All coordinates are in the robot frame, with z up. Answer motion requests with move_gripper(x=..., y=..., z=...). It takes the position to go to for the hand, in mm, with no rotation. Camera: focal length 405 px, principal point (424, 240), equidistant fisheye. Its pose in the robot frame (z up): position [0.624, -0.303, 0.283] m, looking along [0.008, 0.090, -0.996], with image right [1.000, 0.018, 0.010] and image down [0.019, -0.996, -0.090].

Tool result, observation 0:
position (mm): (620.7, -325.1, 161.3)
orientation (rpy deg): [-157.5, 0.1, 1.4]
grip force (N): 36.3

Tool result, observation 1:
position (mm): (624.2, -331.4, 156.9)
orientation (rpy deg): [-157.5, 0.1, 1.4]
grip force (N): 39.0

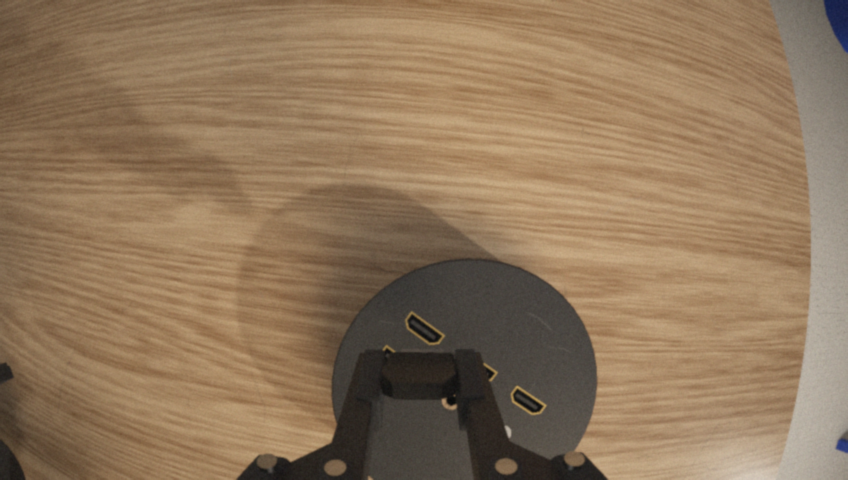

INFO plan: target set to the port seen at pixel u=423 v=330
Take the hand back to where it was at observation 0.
move_gripper(x=620.7, y=-325.1, z=161.3)

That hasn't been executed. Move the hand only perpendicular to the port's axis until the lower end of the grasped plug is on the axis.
move_gripper(x=624.5, y=-325.0, z=156.9)
